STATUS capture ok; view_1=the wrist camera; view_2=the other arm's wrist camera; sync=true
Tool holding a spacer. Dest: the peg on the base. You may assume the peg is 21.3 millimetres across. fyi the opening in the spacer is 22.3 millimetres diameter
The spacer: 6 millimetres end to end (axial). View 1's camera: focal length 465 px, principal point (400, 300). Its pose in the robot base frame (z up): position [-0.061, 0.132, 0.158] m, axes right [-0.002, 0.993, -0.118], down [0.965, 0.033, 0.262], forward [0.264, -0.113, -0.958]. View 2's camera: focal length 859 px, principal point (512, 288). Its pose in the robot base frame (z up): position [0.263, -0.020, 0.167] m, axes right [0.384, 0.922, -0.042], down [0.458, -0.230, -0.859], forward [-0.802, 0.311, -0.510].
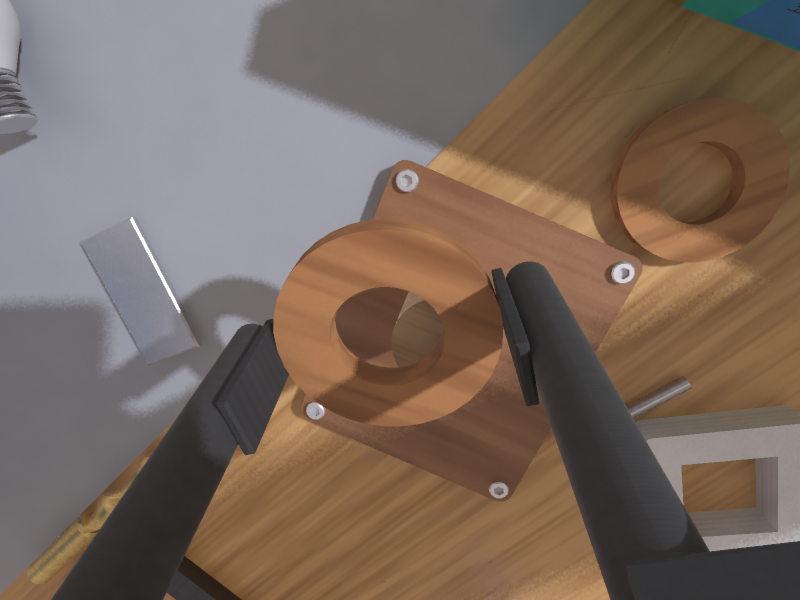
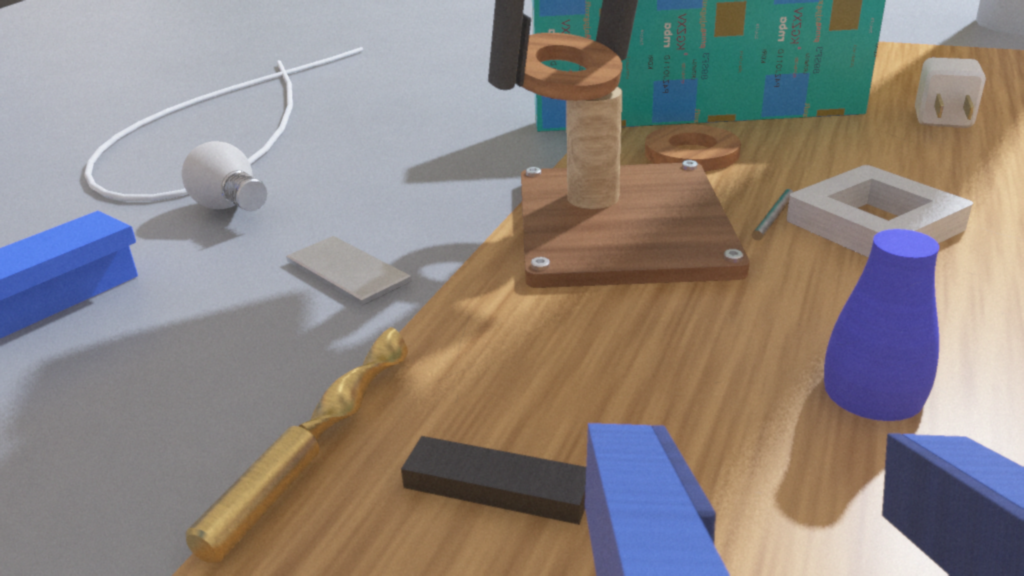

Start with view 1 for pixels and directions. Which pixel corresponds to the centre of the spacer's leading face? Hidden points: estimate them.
(389, 322)
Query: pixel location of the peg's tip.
(439, 344)
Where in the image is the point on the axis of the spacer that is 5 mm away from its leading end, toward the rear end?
(387, 335)
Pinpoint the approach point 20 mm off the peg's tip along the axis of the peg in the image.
(434, 384)
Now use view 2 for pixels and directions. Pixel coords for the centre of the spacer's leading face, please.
(562, 73)
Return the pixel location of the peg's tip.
(593, 92)
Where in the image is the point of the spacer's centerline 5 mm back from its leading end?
(564, 61)
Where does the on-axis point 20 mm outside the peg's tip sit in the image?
(594, 39)
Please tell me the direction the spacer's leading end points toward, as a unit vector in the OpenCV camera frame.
[-0.10, 0.76, 0.64]
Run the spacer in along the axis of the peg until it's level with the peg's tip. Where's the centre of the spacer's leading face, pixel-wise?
(562, 91)
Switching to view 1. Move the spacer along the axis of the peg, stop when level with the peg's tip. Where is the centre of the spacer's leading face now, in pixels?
(393, 312)
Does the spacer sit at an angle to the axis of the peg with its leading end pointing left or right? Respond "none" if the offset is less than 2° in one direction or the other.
Left
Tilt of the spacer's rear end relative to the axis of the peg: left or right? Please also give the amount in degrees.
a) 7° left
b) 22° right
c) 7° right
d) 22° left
c
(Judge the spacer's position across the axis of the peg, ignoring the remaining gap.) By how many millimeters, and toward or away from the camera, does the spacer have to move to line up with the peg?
4.6 mm away from the camera.
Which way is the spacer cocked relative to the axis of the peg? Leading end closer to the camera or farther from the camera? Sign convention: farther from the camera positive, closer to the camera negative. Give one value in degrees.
-11
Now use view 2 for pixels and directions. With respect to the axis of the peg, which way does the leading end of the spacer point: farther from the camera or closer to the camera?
Farther
